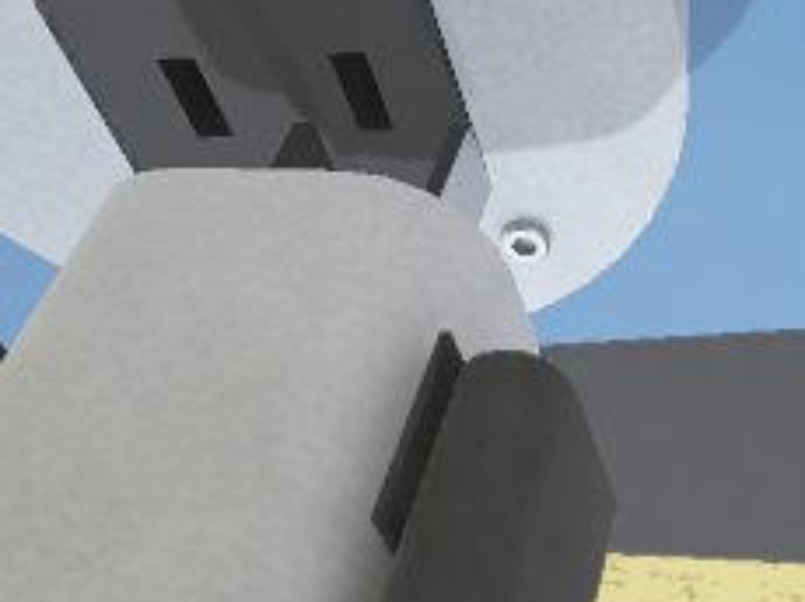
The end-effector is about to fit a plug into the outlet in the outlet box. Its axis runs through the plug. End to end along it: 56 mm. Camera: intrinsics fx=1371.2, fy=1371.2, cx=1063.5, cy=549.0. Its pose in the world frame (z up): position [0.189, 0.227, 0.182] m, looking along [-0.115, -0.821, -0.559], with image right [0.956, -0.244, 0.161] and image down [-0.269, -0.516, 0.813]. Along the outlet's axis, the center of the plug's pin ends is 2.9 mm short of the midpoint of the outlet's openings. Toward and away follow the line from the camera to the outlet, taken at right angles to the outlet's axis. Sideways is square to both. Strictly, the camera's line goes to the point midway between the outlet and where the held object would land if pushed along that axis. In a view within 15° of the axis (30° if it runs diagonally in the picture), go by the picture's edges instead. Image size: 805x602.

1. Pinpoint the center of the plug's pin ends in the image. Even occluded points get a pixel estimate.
(397, 152)

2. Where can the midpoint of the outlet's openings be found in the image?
(280, 95)

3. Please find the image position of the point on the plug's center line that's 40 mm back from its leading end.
(227, 530)

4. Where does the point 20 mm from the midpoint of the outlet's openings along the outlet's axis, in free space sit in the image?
(237, 266)

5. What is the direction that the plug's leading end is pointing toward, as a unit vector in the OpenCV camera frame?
[-0.01, -0.80, 0.60]

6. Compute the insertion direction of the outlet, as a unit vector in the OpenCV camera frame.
[-0.16, -0.81, 0.56]

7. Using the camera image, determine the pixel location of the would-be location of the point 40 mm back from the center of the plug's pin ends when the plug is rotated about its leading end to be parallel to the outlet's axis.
(331, 536)

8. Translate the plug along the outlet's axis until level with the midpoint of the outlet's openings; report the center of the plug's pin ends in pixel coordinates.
(401, 130)

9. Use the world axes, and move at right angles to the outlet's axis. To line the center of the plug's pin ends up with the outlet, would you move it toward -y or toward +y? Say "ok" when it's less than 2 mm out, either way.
+y

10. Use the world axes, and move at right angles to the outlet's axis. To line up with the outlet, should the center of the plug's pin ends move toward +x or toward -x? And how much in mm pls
-x, 7 mm

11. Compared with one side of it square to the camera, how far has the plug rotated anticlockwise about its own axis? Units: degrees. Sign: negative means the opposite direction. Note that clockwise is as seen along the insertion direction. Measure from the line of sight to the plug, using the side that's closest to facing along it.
36

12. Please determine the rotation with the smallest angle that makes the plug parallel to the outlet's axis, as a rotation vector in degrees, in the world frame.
[4, 8, 0]

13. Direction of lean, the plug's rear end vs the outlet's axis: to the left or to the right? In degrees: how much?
left, 9°

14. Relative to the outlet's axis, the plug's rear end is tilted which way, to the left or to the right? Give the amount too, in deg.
left, 9°
